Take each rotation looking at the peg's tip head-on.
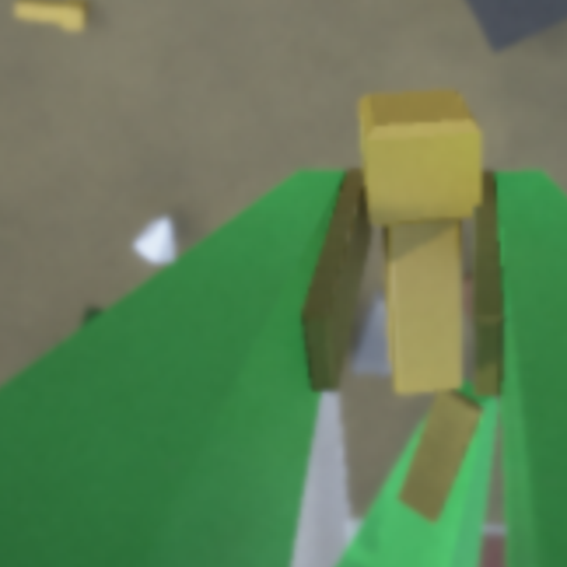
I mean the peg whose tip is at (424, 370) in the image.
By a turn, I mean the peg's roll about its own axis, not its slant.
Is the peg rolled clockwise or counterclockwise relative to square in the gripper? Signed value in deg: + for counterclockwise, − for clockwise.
-11
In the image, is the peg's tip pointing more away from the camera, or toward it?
Away
